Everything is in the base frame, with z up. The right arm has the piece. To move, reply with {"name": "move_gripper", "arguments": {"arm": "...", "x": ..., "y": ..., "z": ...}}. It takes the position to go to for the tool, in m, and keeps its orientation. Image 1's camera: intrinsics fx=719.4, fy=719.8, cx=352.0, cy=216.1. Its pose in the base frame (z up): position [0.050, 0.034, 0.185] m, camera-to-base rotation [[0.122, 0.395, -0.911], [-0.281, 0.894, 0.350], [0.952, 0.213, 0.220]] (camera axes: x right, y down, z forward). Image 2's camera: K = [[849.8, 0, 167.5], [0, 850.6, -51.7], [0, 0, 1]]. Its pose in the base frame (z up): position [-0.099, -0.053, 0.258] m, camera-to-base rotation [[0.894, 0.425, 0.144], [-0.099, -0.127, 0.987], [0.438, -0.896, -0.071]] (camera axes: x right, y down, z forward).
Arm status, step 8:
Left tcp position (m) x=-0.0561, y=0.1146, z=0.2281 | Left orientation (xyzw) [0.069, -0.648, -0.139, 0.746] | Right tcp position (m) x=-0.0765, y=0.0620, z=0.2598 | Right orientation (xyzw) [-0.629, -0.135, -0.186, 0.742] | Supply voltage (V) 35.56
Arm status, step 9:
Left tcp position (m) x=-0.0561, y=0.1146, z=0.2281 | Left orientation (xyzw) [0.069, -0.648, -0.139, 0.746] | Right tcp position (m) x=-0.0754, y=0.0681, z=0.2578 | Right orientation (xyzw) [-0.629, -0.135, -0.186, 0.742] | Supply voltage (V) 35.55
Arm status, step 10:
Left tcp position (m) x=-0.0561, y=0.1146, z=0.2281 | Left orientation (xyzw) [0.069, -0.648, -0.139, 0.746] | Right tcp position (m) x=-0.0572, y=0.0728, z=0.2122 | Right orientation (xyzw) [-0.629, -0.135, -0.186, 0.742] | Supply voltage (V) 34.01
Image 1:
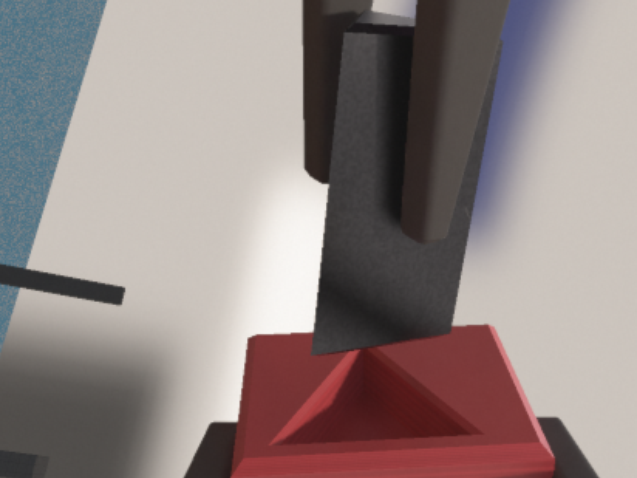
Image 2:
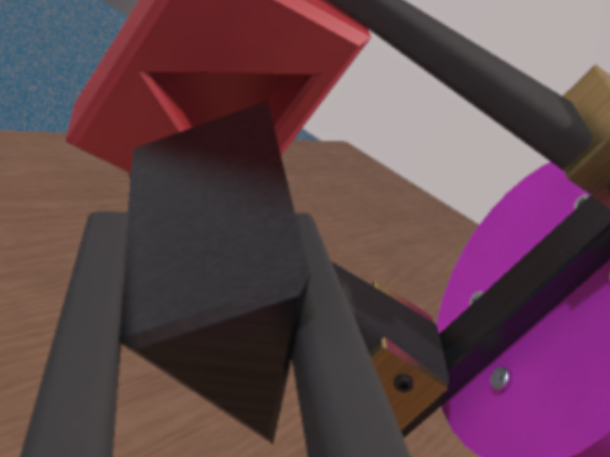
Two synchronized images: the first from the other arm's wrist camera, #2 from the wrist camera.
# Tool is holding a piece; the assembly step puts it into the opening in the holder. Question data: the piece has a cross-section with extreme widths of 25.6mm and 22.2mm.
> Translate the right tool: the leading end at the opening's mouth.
{"name": "move_gripper", "arguments": {"arm": "right", "x": -0.0543, "y": 0.0849, "z": 0.2170}}

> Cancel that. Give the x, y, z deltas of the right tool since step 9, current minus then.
x=0.0182, y=0.0047, z=-0.0456
